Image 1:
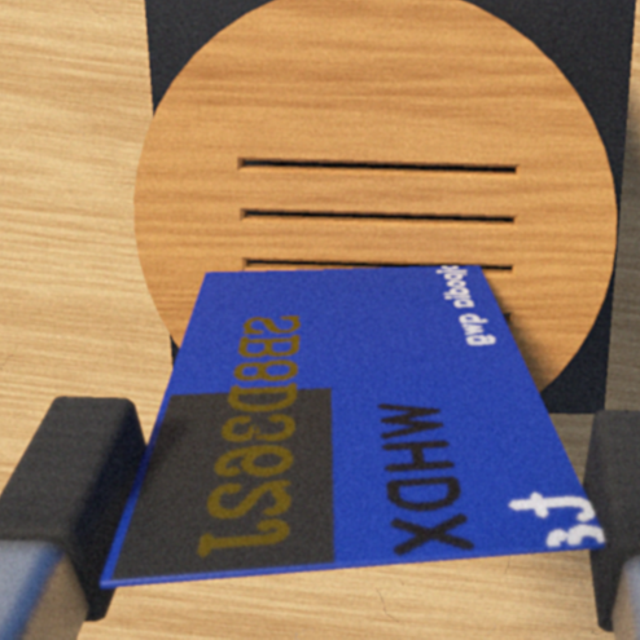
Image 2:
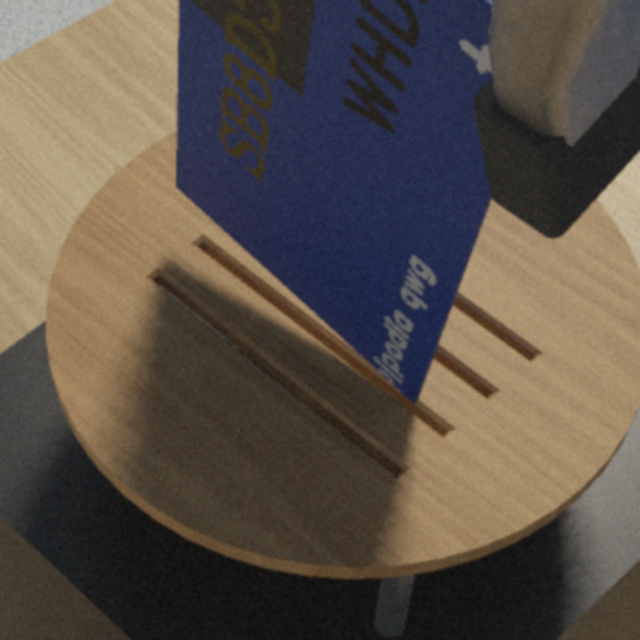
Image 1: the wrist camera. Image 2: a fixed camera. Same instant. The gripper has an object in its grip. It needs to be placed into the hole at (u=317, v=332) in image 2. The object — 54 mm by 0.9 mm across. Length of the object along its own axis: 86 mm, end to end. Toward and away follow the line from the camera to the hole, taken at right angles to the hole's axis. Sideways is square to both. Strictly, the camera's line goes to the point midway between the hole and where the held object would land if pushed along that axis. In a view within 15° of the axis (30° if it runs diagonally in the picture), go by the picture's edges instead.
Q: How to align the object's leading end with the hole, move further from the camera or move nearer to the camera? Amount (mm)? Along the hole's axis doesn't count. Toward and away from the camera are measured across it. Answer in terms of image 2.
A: Nearer, 4.5 mm
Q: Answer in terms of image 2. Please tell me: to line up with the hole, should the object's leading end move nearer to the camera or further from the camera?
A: Nearer
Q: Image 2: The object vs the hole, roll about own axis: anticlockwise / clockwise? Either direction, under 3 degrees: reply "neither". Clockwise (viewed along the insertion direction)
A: neither
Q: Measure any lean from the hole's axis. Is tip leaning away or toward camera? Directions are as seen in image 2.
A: away
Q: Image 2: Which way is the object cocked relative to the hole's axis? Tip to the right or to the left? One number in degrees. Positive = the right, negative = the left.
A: -3
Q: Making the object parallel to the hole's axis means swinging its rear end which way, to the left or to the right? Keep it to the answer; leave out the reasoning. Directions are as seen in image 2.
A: Left
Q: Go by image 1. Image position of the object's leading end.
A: x=346, y=270
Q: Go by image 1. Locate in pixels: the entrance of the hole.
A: x=379, y=267
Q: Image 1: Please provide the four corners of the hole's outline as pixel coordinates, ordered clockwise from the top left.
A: x=248, y=260, x=509, y=267, x=509, y=274, x=249, y=268
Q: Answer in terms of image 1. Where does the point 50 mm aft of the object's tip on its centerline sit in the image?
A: x=354, y=396
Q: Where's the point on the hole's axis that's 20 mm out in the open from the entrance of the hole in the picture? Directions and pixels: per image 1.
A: x=368, y=298
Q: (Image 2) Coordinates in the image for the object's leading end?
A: x=293, y=291
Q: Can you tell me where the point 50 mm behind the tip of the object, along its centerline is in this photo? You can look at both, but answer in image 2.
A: x=324, y=100
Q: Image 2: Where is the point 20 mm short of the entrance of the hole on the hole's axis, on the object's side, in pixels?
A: x=323, y=249
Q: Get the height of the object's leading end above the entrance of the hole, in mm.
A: 4.4 mm
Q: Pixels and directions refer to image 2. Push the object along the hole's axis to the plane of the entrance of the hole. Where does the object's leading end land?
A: x=292, y=308
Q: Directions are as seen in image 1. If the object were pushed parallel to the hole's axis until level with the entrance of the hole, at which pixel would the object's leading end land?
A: x=349, y=264
